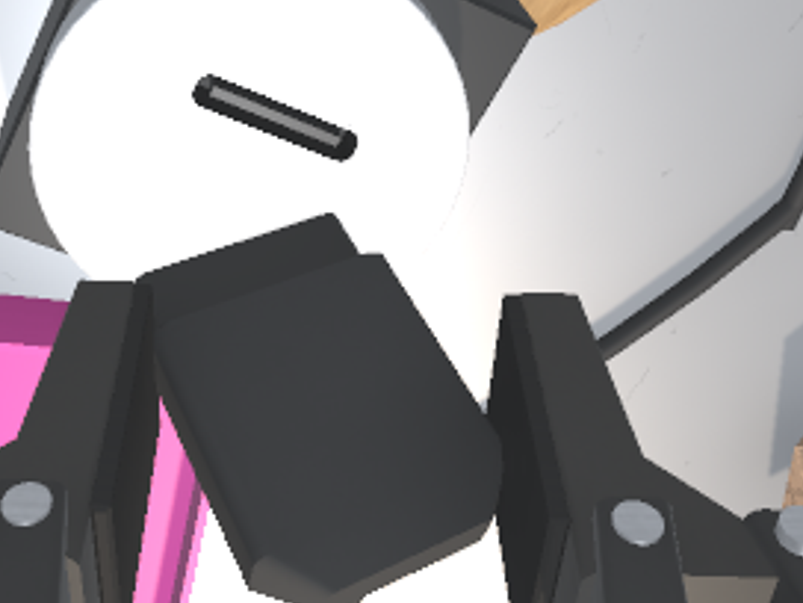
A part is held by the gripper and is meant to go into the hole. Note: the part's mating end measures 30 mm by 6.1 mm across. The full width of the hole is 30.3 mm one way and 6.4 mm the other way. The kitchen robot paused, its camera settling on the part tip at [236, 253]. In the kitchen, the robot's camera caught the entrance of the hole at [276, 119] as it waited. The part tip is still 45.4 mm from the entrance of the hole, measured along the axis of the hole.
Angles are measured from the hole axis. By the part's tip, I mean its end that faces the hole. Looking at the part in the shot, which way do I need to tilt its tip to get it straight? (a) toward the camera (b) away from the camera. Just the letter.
b
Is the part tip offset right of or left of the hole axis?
left
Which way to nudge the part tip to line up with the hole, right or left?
right
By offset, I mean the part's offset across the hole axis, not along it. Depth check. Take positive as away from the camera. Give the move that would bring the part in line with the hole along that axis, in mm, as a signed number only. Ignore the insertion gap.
+3
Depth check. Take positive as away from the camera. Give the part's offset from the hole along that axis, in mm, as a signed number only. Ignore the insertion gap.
-3
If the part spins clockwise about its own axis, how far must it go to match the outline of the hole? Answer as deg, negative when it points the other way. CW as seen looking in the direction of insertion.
25
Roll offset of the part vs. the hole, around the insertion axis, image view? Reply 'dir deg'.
ccw 25
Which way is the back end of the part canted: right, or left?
It's canted right.
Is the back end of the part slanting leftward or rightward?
It slants rightward.
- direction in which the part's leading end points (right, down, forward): [-0.44, -0.70, 0.56]
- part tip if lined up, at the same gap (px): [301, 267]
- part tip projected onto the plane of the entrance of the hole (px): [225, 106]
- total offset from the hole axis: 9 mm
